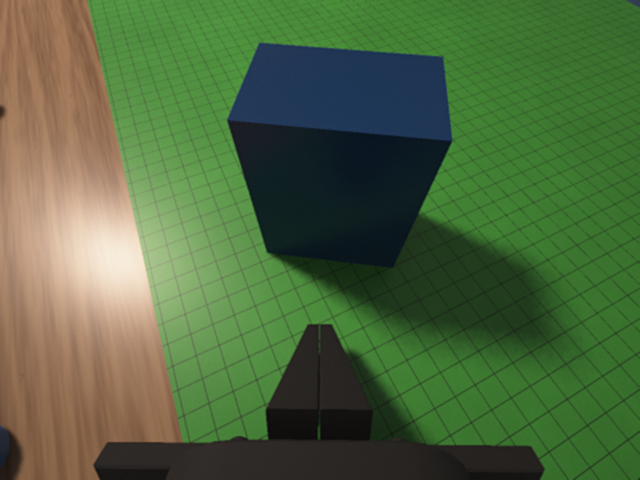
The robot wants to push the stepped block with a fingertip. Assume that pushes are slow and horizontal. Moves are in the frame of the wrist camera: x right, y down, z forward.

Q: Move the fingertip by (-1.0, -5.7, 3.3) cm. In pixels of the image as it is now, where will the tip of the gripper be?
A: (299, 197)

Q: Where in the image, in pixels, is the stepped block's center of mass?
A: (340, 156)

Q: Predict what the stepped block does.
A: It slides, and turns clockwise by about 15° (seen from above).
